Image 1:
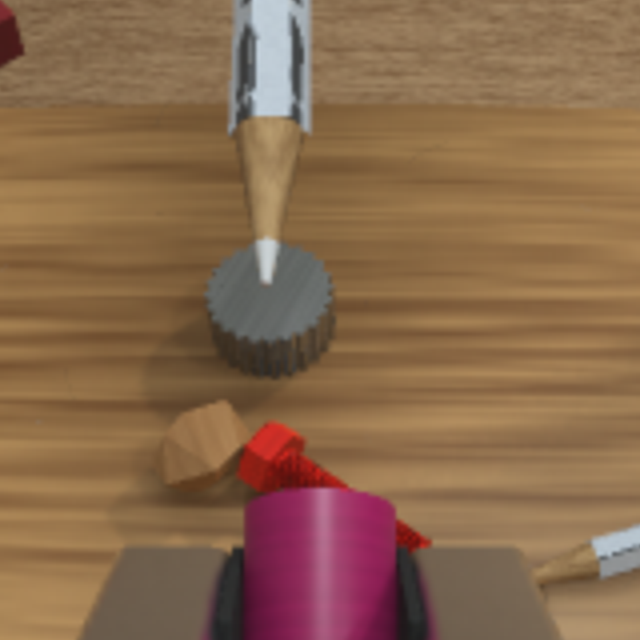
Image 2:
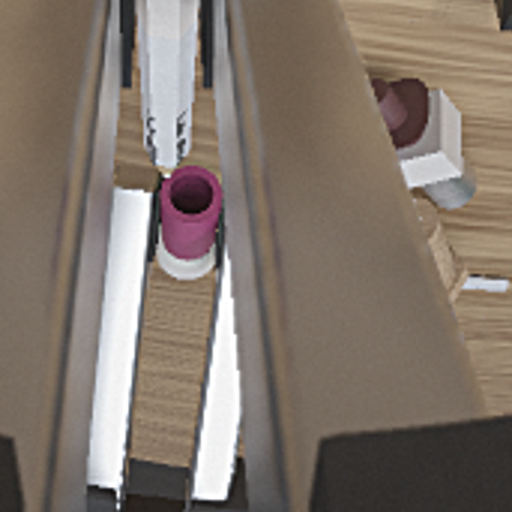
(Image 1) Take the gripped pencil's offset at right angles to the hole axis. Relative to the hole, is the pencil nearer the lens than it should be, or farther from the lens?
Nearer
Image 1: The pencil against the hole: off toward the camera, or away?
toward the camera
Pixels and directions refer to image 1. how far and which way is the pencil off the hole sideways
5.1 mm left
